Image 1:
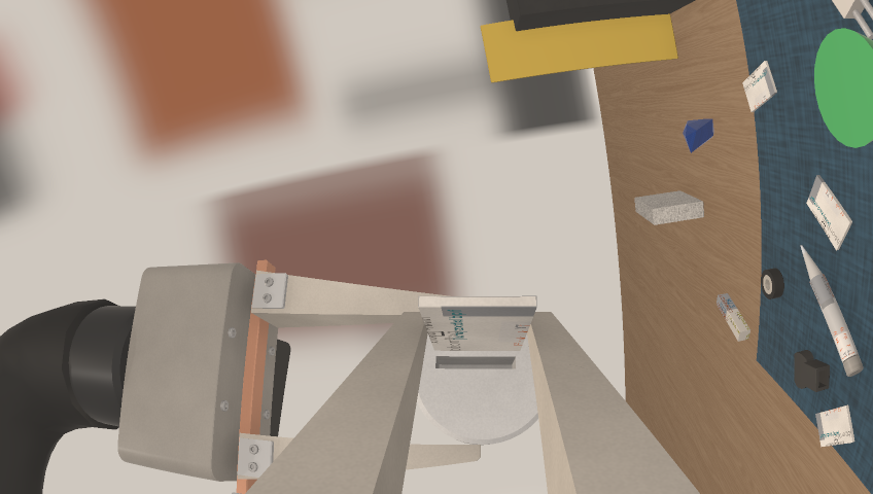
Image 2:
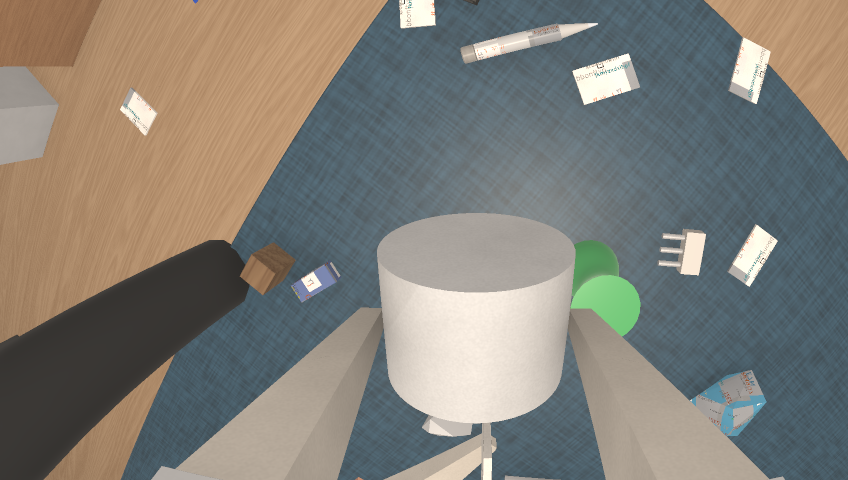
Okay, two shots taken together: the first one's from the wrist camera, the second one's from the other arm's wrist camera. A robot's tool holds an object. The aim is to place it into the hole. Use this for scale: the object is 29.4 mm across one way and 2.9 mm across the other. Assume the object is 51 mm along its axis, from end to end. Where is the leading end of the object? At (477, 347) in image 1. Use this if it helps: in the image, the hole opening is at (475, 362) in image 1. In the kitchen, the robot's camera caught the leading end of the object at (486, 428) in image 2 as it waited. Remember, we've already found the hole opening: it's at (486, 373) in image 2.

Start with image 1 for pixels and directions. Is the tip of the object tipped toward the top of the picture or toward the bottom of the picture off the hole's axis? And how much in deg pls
Down, 1°
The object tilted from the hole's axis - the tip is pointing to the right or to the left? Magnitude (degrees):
0°
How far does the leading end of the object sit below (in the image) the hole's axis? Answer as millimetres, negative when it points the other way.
-1.1
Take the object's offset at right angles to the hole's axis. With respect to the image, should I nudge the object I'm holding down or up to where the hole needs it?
down
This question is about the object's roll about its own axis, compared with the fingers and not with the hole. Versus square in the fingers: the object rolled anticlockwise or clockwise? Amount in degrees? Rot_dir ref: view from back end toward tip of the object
0°
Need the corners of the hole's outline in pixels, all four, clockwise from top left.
(435, 356), (515, 356), (515, 369), (435, 368)
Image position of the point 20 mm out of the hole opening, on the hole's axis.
(476, 353)
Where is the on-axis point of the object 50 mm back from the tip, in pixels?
(477, 302)
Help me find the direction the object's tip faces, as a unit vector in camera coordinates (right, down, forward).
[0.08, 0.41, 0.91]
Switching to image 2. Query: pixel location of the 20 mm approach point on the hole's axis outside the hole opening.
(484, 417)
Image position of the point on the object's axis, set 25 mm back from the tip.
(485, 473)
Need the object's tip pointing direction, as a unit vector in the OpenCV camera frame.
[-0.06, -0.93, -0.37]
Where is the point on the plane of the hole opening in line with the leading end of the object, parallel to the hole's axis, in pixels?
(489, 372)
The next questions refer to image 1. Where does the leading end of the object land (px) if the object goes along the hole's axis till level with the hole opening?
(476, 360)
